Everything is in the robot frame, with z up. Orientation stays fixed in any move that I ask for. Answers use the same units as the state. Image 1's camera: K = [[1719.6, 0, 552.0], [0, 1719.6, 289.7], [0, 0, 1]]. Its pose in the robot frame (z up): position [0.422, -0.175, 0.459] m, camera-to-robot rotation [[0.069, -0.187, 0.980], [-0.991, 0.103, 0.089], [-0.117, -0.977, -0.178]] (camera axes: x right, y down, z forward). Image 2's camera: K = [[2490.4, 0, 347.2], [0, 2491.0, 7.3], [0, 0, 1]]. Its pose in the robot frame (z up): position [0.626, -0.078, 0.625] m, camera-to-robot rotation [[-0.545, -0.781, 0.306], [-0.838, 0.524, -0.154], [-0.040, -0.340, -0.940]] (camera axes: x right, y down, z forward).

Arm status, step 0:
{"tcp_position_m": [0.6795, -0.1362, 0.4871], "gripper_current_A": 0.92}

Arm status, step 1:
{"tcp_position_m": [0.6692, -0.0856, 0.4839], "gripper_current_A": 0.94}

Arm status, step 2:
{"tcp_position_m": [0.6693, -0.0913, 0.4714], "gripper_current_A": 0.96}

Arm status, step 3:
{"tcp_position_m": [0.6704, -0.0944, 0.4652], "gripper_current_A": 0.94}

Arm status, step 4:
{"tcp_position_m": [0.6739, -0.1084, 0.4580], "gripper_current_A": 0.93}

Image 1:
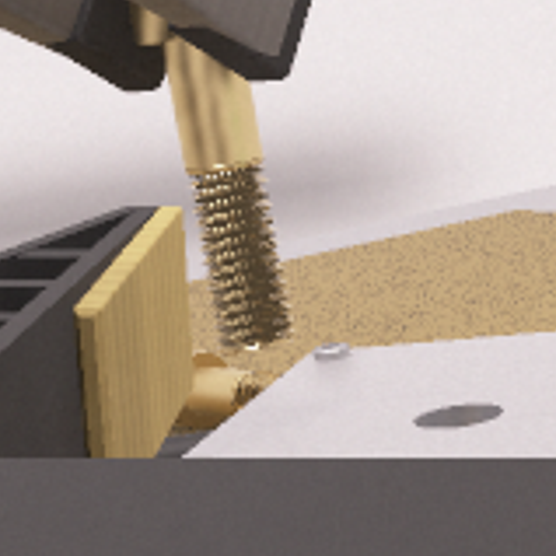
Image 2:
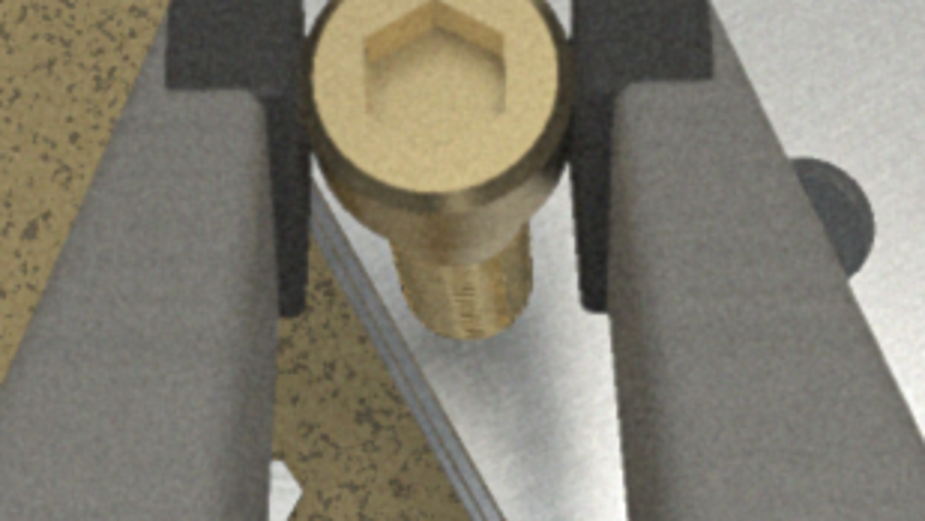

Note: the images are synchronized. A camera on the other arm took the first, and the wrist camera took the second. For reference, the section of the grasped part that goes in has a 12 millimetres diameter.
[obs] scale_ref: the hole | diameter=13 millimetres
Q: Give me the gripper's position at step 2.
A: [0.6693, -0.0913, 0.4714]
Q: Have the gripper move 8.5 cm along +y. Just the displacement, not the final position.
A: [0.0000, 0.0850, 0.0000]
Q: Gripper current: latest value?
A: 0.93 A
